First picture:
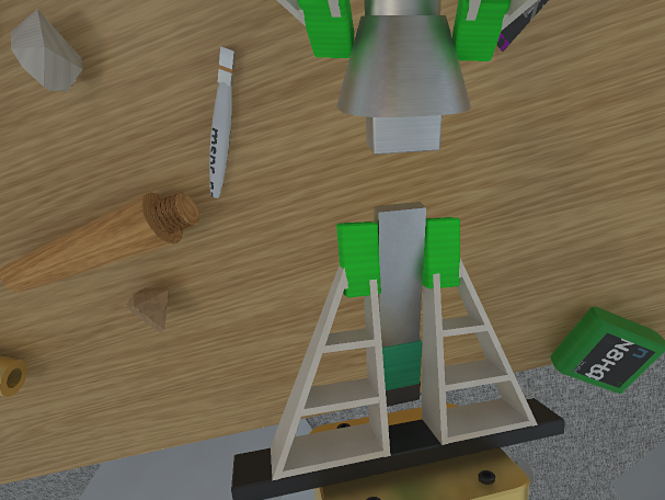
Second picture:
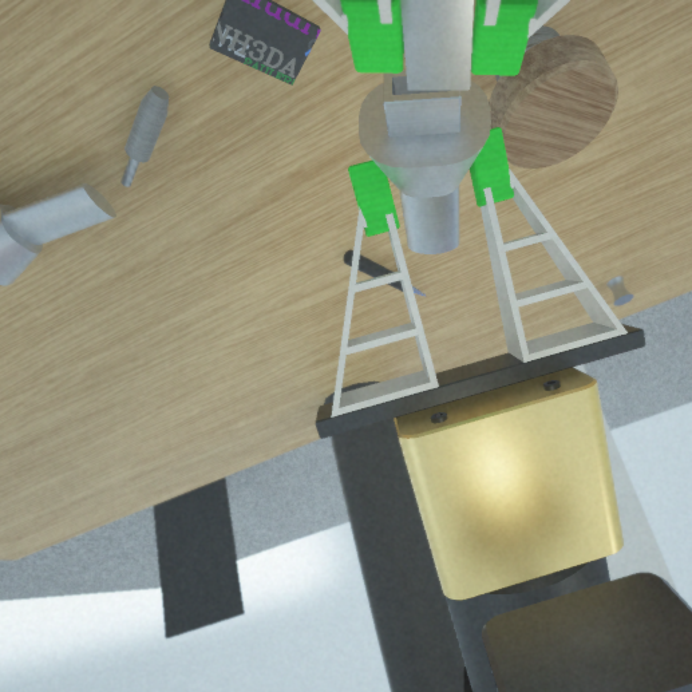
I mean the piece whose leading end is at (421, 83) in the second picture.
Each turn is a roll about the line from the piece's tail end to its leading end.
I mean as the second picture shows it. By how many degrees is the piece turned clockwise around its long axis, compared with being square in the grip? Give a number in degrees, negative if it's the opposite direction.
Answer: 14.7

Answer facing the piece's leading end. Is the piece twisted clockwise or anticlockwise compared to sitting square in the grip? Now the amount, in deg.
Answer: 14.7 deg clockwise
